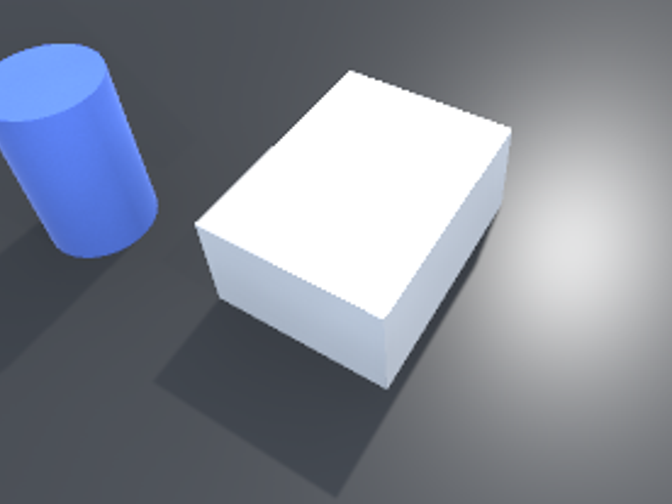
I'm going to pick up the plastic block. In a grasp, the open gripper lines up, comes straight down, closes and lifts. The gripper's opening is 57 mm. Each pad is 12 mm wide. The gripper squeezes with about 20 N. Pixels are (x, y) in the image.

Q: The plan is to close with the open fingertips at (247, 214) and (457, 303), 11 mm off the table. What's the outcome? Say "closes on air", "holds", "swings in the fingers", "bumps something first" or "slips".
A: holds
